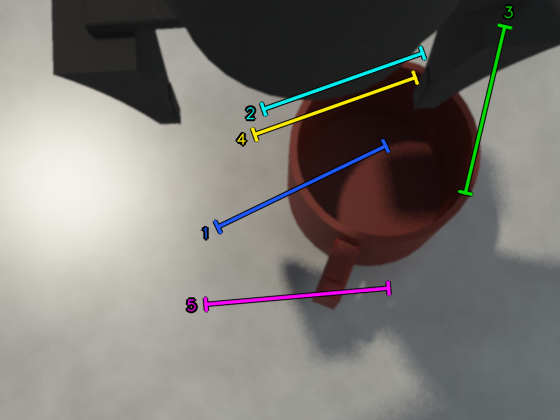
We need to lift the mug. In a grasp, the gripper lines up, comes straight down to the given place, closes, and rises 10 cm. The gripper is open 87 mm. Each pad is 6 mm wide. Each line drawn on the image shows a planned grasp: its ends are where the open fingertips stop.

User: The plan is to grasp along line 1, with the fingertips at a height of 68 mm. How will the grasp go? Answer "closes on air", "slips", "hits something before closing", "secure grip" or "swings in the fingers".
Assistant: secure grip
